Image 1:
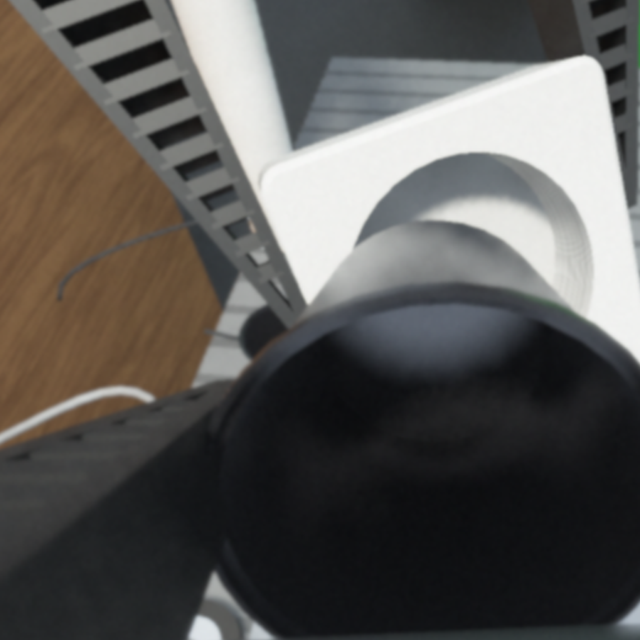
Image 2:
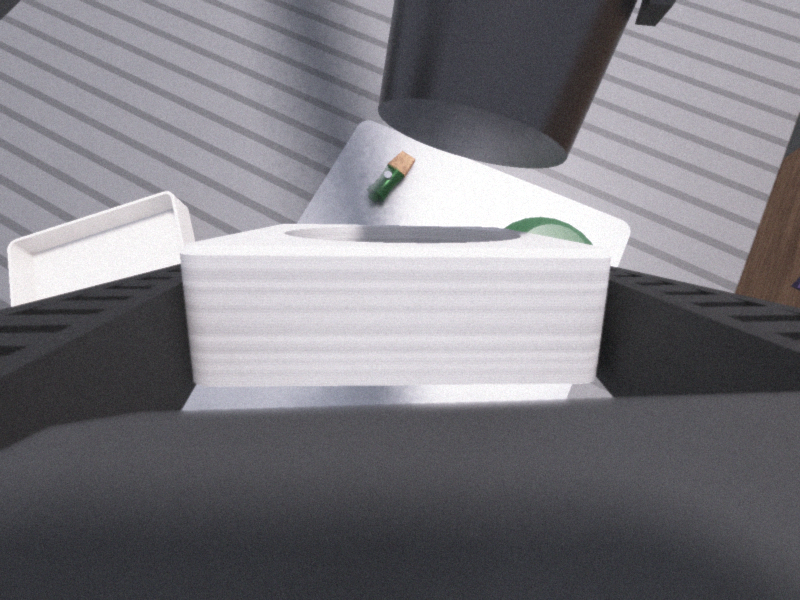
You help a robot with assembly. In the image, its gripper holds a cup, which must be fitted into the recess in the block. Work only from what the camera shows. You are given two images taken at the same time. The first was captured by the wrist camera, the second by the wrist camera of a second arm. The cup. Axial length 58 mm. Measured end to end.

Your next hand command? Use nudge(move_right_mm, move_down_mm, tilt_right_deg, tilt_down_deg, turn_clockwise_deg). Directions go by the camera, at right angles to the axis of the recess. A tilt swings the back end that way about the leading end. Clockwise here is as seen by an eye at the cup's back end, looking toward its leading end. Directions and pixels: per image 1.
nudge(16.0, -3.9, 13, -7, 0)
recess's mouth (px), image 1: (476, 291)
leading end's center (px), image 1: (435, 341)
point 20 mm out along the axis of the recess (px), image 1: (505, 312)
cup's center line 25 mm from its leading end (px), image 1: (438, 400)
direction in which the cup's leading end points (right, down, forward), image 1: [-0.05, -0.52, 0.85]
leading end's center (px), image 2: (469, 138)
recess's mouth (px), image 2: (402, 232)
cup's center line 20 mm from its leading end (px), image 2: (493, 55)
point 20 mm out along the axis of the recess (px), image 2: (403, 153)
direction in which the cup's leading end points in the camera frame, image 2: [-0.27, 0.95, 0.16]
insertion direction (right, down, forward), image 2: [-0.01, 0.97, 0.23]
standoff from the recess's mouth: 24 mm
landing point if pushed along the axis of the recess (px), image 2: (464, 233)
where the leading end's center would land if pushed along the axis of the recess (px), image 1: (409, 313)
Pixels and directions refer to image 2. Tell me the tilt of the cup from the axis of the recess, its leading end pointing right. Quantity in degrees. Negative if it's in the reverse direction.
-14
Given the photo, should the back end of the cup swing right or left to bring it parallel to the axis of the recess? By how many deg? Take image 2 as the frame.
14° left
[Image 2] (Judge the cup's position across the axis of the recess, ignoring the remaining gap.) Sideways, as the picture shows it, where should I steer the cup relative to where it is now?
Further left
